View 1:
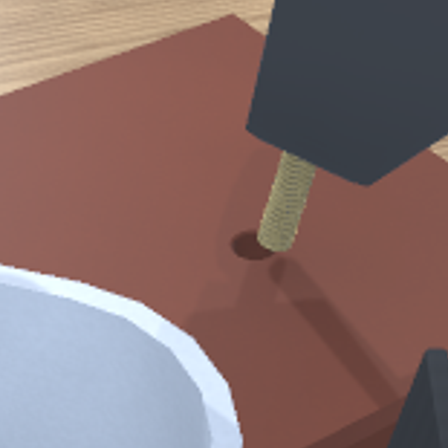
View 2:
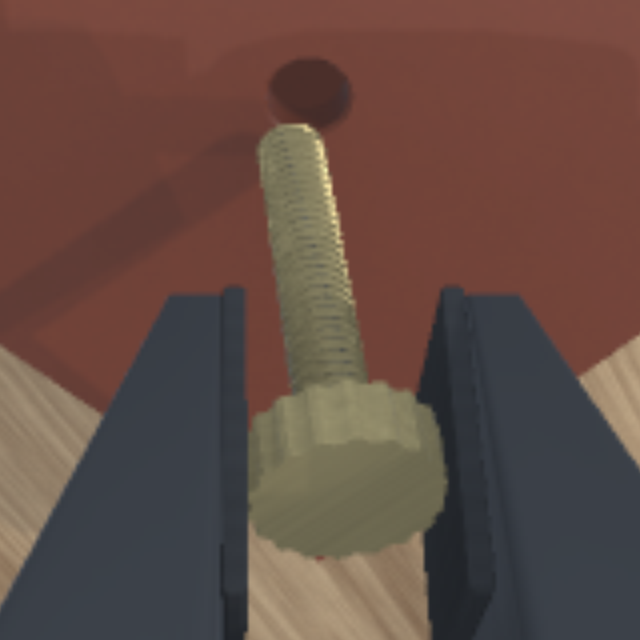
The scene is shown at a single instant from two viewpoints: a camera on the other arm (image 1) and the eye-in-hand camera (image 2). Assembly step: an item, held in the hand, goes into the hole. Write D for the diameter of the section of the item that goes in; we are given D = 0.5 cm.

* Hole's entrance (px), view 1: (254, 244)
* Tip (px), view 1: (274, 241)
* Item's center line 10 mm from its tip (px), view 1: (292, 182)
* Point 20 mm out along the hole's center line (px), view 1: (260, 124)
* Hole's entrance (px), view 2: (307, 98)
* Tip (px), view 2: (290, 147)
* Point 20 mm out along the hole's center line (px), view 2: (321, 251)
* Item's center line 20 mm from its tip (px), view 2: (324, 352)
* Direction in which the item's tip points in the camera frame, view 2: [-0.08, -0.71, 0.70]
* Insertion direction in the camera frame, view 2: [0.00, -0.57, 0.82]
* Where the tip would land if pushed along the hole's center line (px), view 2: (289, 133)
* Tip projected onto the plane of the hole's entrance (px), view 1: (273, 253)
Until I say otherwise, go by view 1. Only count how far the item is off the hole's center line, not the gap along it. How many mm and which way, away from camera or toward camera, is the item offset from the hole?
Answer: 1.6 mm toward the camera.
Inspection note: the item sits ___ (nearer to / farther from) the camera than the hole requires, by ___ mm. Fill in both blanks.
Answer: Nearer to, 1.6 mm
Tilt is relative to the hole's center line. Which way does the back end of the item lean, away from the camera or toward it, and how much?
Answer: Away from the camera, 3 degrees.
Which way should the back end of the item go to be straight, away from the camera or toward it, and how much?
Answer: Toward the camera, 3 degrees.
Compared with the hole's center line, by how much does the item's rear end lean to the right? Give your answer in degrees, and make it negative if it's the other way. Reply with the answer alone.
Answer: +11
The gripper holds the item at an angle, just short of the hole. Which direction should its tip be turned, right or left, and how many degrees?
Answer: Right, 11 degrees
